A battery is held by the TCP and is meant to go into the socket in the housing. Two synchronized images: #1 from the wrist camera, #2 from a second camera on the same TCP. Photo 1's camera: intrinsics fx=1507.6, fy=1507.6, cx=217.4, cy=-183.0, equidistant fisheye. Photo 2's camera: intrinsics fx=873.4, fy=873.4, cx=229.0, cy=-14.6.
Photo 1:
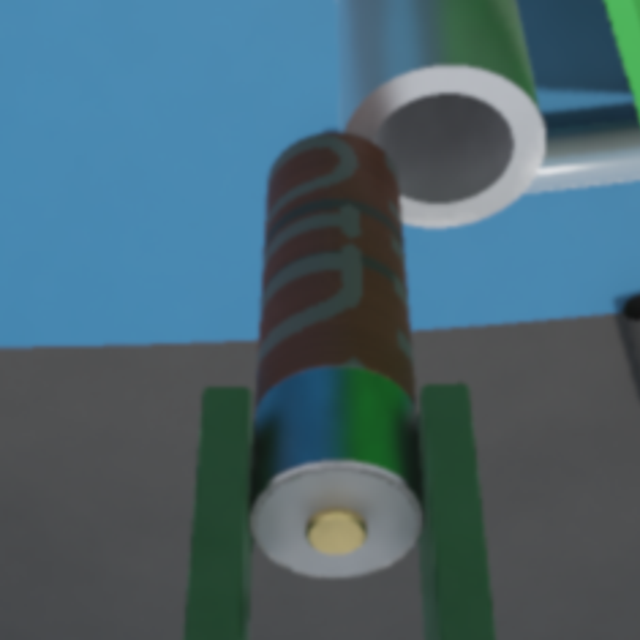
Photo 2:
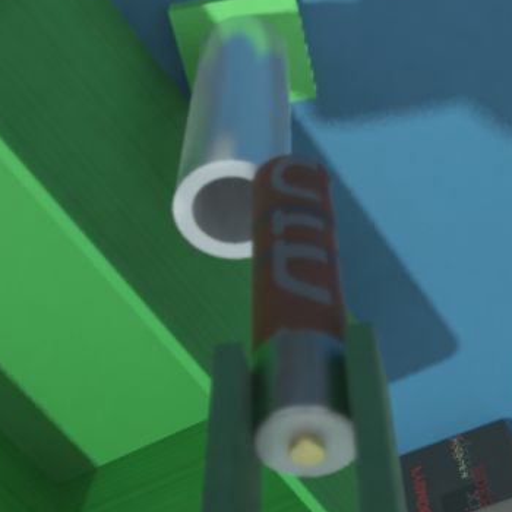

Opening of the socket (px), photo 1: (443, 150)
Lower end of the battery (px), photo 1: (333, 185)
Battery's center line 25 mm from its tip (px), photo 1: (334, 333)
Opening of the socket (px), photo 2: (233, 210)
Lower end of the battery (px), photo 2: (291, 184)
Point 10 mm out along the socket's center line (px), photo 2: (230, 247)
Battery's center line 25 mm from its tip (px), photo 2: (297, 293)
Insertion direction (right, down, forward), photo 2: [0.05, -0.40, 0.92]
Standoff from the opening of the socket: 1 mm
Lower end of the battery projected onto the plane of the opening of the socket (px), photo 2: (291, 181)
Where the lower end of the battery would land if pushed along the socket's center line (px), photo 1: (332, 181)
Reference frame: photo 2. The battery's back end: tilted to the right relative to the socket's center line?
Yes
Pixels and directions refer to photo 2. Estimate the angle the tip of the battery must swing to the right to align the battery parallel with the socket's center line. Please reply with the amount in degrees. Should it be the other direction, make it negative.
2
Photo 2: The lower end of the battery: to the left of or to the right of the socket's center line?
Right
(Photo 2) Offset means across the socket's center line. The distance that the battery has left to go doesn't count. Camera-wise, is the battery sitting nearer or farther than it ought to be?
nearer
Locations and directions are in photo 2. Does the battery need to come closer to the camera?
No.
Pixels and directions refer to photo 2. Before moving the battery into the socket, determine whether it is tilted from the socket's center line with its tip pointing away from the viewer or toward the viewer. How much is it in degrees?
Toward, 5°
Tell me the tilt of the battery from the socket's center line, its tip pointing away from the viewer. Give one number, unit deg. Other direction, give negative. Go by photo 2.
-5
